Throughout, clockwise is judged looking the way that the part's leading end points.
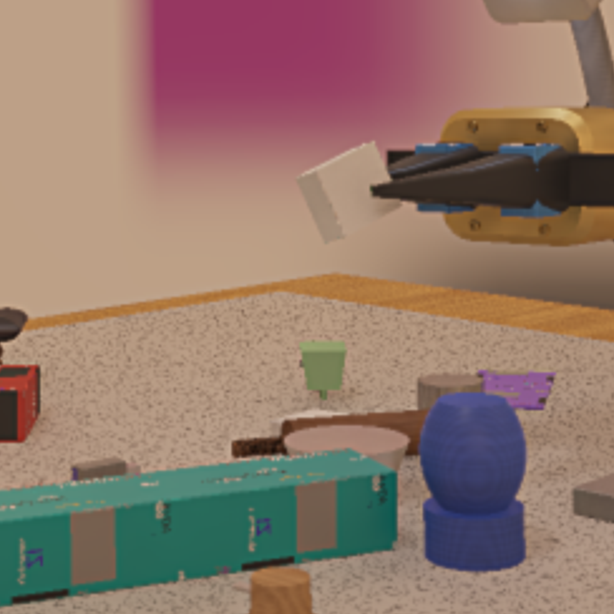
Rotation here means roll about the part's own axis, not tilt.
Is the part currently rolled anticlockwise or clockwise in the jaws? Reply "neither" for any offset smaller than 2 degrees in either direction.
clockwise

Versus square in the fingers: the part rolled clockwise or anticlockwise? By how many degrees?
17 degrees clockwise
